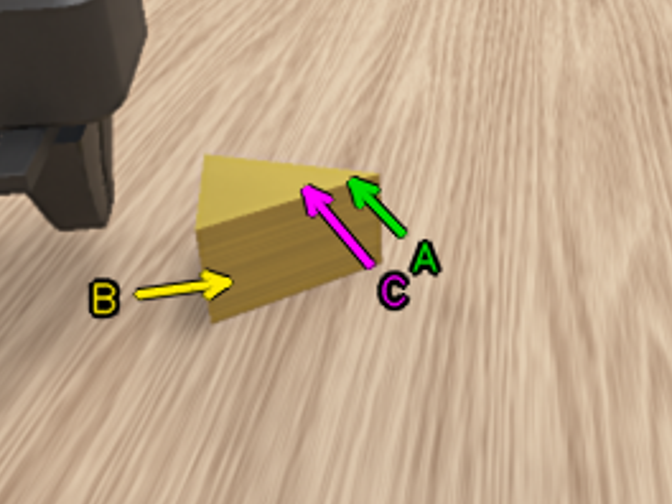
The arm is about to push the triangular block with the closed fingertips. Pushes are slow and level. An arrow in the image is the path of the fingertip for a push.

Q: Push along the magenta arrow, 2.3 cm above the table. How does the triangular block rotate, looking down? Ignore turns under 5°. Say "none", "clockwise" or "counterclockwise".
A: counterclockwise
